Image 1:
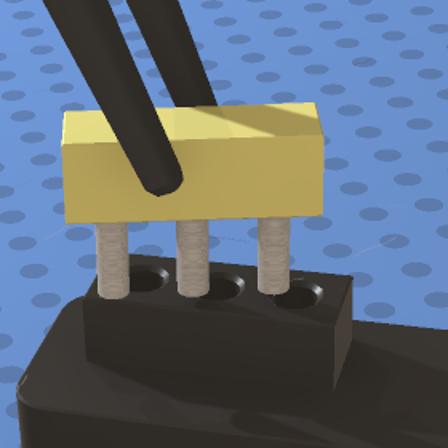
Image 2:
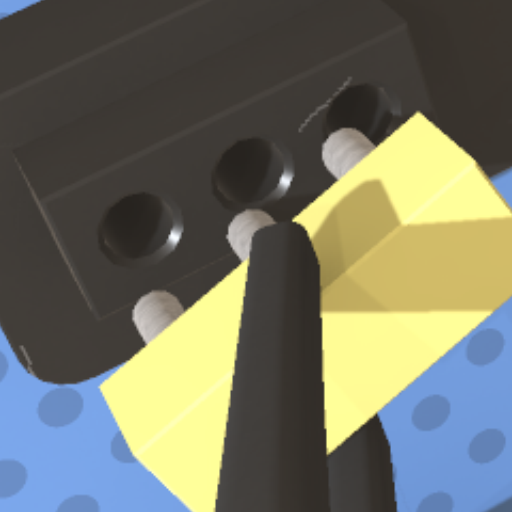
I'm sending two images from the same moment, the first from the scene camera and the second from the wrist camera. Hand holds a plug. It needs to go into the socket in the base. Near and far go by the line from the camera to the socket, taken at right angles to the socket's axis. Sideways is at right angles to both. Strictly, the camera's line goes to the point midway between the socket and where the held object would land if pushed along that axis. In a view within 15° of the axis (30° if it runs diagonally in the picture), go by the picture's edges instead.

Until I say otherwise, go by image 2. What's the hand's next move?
Swing the plug's back end 4° farther from the camera, pivoting on its leading end. Twist it 16° clockwise, as seen from its back end. Move the plug 3.5 mm right and 4.0 mm closer to the camera. Then guide it straight in.

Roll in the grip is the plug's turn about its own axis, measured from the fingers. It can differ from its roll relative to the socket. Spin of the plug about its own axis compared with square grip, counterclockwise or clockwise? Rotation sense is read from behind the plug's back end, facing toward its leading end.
counterclockwise
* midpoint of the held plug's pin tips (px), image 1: (193, 289)
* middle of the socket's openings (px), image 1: (217, 286)
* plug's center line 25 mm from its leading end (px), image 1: (190, 136)
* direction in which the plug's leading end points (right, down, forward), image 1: [0.06, 0.88, 0.47]
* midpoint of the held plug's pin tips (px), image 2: (250, 231)
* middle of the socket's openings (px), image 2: (252, 174)
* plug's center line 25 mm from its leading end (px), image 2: (340, 346)
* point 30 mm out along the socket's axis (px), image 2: (372, 325)
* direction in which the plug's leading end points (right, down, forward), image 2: [-0.35, -0.38, 0.86]
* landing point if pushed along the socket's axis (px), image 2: (244, 223)
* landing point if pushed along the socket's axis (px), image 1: (193, 299)

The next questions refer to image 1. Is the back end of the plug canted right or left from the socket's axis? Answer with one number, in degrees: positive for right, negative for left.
1
